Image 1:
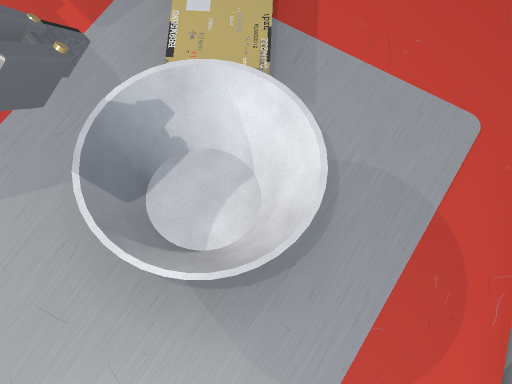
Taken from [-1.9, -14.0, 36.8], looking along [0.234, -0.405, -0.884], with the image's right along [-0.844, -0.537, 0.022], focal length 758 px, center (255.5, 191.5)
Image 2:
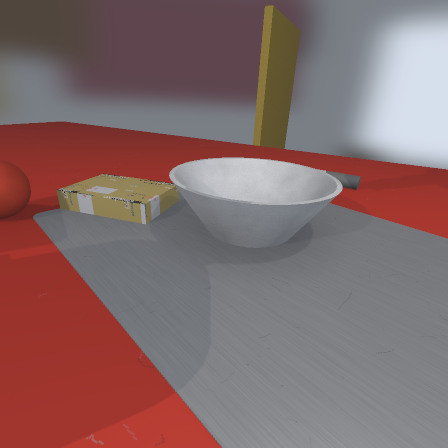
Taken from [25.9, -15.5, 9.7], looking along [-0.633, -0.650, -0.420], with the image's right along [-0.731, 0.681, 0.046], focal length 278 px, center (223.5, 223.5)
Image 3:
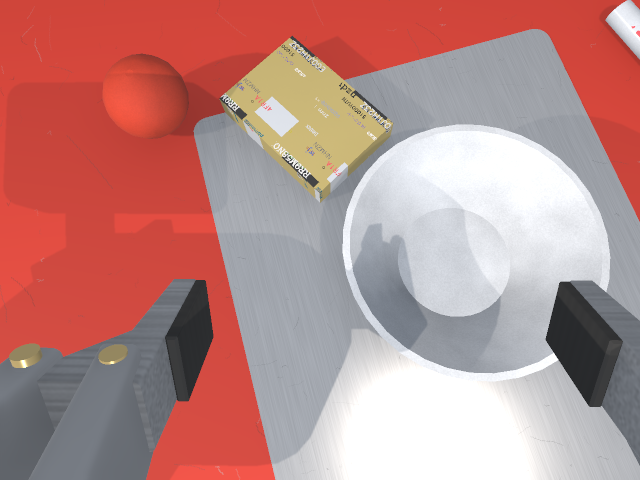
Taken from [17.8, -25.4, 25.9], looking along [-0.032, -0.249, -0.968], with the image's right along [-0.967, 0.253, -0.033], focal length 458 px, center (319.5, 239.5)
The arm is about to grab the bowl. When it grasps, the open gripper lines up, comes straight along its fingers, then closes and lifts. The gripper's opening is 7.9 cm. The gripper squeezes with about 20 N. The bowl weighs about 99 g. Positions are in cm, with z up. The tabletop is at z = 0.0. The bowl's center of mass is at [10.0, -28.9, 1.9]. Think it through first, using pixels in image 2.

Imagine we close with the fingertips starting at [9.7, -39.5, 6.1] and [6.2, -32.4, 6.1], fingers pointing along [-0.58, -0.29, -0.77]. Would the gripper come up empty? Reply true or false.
Open fingertips: [176, 133] and [253, 140]
Their height above the table: 6.1 cm
Way in: clear.
Between the pads: nothing. They close 1.6 cm short of it.
Answer: true
